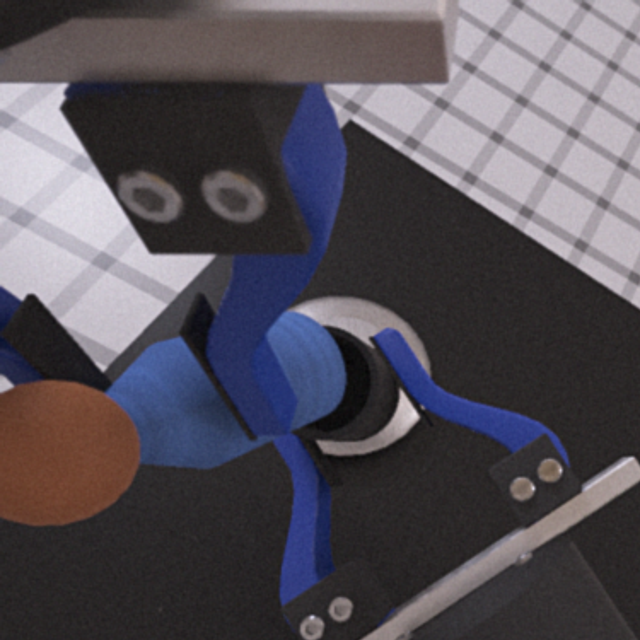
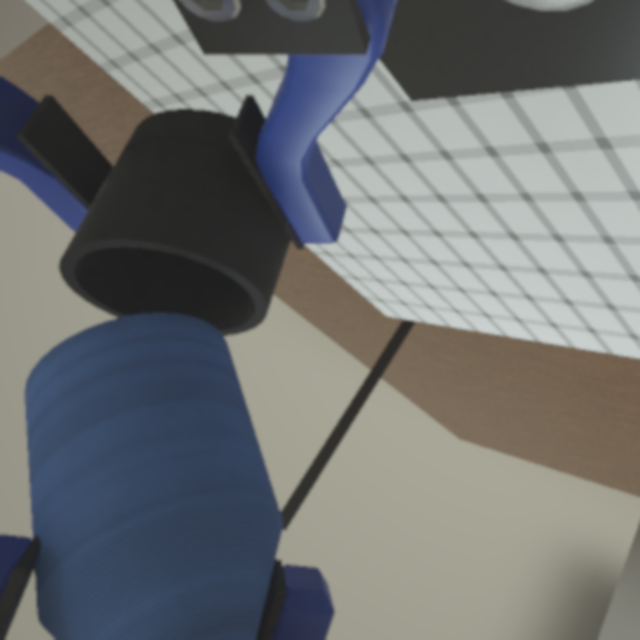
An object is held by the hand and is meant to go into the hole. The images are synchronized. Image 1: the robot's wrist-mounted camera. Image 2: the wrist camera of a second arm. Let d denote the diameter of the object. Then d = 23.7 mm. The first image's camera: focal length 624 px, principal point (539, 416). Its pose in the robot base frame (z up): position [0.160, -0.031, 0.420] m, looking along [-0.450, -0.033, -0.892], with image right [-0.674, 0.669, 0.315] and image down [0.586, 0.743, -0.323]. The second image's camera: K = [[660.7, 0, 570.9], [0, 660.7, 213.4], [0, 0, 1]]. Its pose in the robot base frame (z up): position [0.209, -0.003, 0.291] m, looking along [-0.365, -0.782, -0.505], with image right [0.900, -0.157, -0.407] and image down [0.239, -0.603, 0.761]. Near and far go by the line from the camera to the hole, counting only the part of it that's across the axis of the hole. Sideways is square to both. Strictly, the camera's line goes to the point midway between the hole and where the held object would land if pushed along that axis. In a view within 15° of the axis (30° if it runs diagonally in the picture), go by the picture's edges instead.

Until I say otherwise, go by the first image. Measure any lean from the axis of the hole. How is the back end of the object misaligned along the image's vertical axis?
Tilted down

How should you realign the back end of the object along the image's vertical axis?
Tilt it up

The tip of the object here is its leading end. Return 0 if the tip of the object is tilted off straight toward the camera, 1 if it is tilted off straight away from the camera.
0

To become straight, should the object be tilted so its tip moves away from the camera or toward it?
It should be tilted so its tip moves away from the camera.

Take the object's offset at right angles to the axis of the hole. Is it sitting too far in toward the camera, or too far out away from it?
Too far out away from it
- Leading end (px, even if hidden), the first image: (302, 365)
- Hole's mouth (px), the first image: (320, 382)
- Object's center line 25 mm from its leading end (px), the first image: (205, 399)
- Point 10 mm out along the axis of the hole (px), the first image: (305, 377)
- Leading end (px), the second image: (134, 372)
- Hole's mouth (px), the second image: (168, 293)
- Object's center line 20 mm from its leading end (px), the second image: (158, 496)
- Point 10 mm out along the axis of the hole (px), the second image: (140, 356)
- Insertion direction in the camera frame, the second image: [0.01, -0.79, 0.61]
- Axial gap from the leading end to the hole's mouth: 11.5 mm
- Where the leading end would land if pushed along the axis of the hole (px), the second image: (166, 300)
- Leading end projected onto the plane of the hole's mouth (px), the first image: (320, 372)

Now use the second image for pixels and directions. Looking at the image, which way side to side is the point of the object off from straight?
Left
